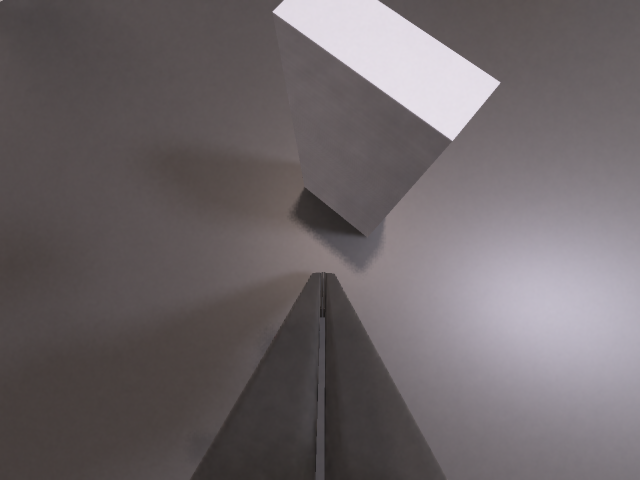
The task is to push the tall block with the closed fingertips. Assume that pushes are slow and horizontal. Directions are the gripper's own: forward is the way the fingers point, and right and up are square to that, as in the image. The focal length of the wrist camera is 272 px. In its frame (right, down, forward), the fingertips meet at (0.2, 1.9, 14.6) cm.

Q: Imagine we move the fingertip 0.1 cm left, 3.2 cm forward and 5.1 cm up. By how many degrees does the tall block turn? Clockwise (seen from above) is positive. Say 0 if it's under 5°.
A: 28

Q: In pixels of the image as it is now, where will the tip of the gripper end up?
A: (323, 171)

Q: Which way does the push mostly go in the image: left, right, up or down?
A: up

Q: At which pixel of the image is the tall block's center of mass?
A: (354, 160)

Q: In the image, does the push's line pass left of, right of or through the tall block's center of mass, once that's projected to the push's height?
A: Left of it
